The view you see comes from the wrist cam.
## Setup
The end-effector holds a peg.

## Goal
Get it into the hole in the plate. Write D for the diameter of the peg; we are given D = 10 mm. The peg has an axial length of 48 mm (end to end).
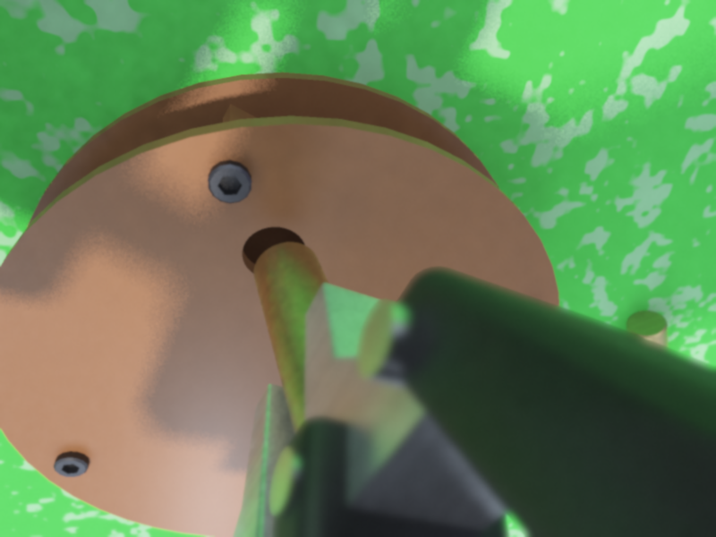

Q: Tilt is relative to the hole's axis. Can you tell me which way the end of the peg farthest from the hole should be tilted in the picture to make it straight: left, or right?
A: Left
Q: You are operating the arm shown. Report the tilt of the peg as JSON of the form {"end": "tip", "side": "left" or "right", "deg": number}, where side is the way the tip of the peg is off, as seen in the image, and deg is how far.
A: {"end": "tip", "side": "left", "deg": 7.5}
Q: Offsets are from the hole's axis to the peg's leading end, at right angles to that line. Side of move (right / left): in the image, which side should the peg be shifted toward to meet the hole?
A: Left
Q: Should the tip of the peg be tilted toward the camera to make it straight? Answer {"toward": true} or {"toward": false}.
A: {"toward": true}
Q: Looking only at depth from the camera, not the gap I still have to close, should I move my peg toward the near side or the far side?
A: Toward the far side.
